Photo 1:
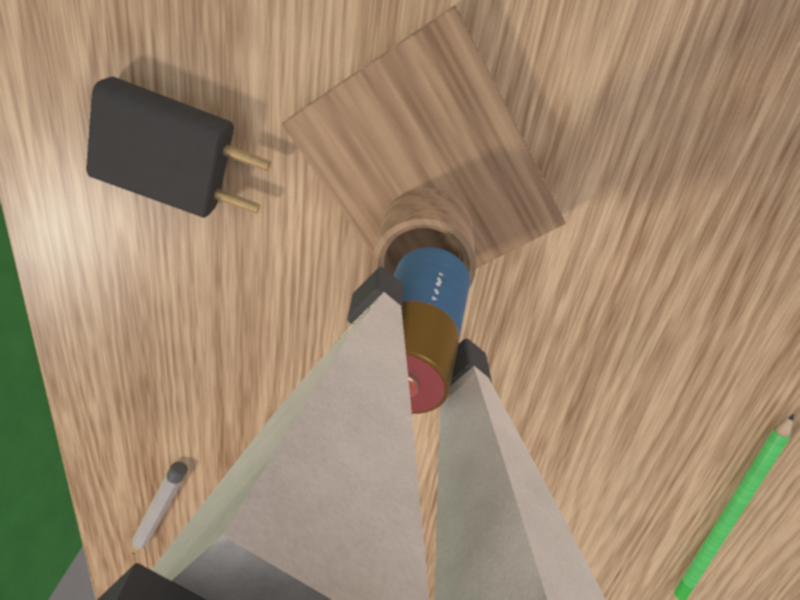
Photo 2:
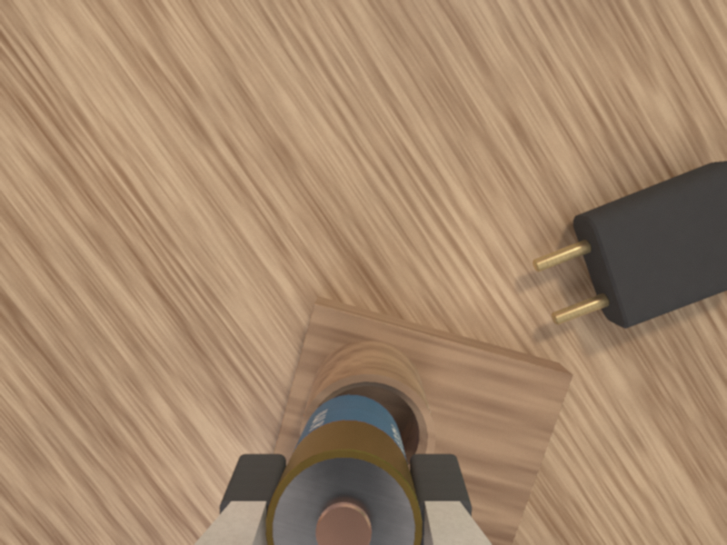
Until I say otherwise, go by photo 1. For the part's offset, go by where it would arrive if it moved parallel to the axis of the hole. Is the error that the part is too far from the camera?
Yes
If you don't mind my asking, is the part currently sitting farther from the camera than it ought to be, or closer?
farther
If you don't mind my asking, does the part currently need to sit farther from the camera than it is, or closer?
closer
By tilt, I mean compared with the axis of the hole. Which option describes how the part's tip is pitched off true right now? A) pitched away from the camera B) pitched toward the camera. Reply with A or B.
B
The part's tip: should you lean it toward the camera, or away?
away
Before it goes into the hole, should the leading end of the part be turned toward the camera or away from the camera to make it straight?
away
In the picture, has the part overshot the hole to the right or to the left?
It has overshot to the right.
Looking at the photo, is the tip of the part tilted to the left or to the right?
To the right.
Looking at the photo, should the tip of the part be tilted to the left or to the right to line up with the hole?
To the left.
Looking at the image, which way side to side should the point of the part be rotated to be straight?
Left
